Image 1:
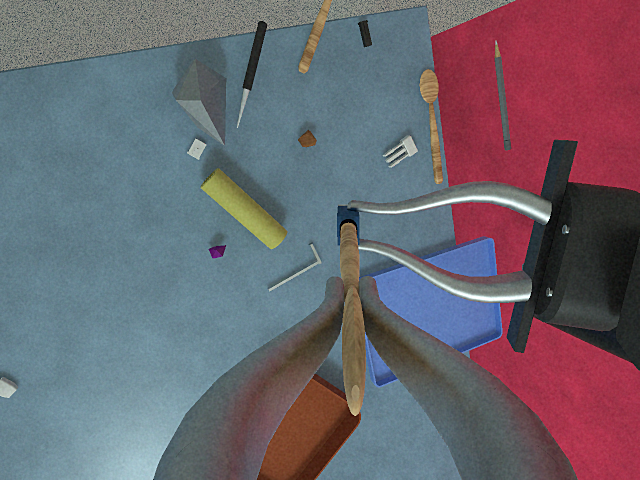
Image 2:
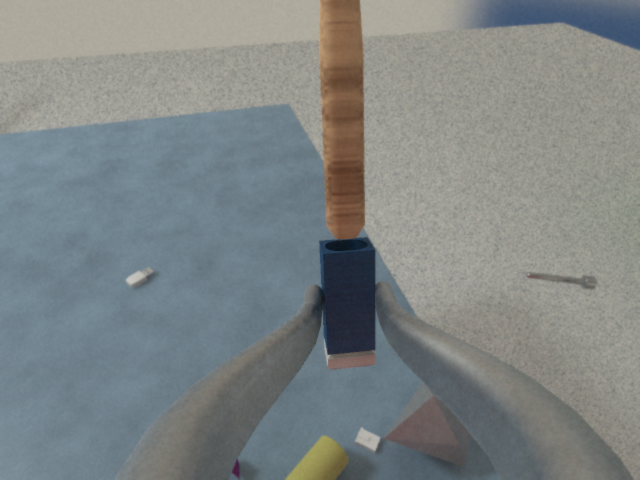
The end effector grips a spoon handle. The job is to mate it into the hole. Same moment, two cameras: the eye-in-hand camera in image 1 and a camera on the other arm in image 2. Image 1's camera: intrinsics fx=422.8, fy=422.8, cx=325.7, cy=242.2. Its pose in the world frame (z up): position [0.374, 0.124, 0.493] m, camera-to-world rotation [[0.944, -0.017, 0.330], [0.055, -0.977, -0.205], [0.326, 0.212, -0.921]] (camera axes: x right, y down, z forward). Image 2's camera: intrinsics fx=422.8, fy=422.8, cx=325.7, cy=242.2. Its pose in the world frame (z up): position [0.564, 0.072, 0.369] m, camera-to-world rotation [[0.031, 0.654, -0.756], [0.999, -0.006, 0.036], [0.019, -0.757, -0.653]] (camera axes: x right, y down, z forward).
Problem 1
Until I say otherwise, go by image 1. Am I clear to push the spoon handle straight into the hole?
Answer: Yes. It's lined up and straight, so slide it straight in.
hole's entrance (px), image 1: (348, 230)
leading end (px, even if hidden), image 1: (348, 232)
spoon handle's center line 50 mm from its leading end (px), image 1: (349, 258)
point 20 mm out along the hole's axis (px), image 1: (348, 239)
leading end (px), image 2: (346, 236)
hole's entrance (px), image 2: (346, 245)
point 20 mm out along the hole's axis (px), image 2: (344, 183)
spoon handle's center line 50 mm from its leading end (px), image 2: (341, 65)
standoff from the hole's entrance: 0.29 cm
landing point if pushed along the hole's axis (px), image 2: (346, 245)
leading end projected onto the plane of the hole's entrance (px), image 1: (348, 230)
